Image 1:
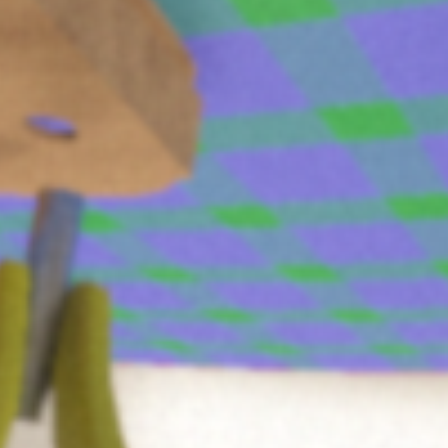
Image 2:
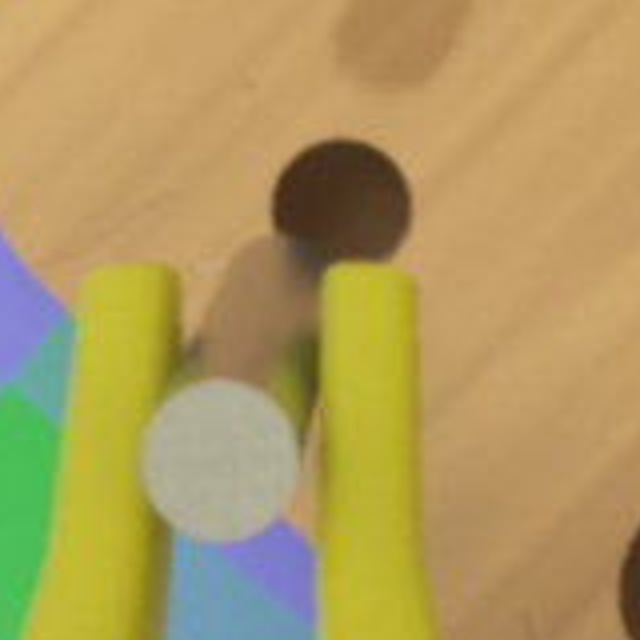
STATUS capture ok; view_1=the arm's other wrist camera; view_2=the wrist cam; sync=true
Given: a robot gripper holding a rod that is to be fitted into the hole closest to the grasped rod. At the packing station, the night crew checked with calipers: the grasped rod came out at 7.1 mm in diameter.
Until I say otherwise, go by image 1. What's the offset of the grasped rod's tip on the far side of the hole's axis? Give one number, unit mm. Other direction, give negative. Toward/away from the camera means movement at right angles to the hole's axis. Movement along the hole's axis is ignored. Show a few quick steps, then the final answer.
Image 1: tip at [61, 194], hole at [49, 129]
Image 2: tip at [279, 296], hole at [341, 209]
Let g be the gap along the axis, d the offset away from image 1's camera, and s the offset to the right in image 1
s ≈ 3.8 mm
In image 1 it looks 8.8 mm out along the axis: 0.92 g + 0.39 d - 0.01 s = 8.8
In image 2 it looks 5.0 mm out along the axis: 0.26 g - 0.93 d + 0.26 s = 5.0
Solving: g = 10.2 mm, d = -1.5 mm
=> -1.5
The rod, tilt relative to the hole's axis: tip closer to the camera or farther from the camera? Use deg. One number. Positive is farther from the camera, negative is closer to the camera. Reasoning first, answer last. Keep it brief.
If it were straight, the rod would be seen about 71° from end-on
It's seen about 76° from end-on
Its tail end leans 76 - 71 = 5° farther from the camera, so its tip points closer to the camera
=> -5
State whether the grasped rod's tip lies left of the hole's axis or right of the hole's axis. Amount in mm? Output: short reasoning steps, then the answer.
Tip at [61, 194], hole at [49, 129]
Gap along the axis ≈ 10.2 mm
Pushed straight in, it lands at [75, 131]
Its miss has a component of 25.8 px right
Scale that way ≈ 6.73 px/mm
Offset = 25.8 / 6.73 = 3.8 mm
=> 3.8 mm right
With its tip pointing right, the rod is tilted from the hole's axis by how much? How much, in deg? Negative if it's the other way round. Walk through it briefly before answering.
Tip at [61, 194]
30 mm back along its center line: [22, 399]
If it were straight, that would be at [17, 396]
The difference has a component of 5.9 px right
At about 7.38 px/mm, that's 5.9 / 7.38 = 0.8 mm
Its tail end leans asin(0.8 / 30) = 2° that way, so its tip points left
=> -2
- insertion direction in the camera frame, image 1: [0.19, -0.84, 0.51]
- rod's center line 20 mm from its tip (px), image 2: [247, 386]
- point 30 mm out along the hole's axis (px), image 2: [334, 371]
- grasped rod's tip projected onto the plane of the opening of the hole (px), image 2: [285, 246]
